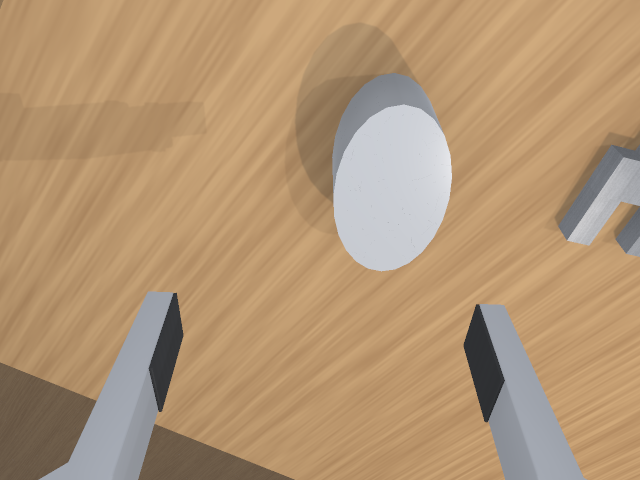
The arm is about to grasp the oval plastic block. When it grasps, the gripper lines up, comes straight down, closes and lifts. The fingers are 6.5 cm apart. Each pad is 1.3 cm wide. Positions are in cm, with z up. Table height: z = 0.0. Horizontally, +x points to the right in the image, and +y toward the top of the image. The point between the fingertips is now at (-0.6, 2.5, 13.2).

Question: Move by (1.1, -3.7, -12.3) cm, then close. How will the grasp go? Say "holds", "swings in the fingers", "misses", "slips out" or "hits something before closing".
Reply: hits something before closing
